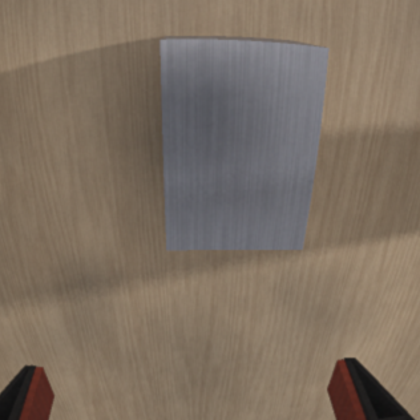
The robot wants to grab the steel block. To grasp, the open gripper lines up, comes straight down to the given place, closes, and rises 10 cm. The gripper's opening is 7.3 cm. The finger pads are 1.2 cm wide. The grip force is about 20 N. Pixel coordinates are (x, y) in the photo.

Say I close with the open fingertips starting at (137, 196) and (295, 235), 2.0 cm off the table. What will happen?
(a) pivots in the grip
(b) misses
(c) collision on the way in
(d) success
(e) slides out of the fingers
e
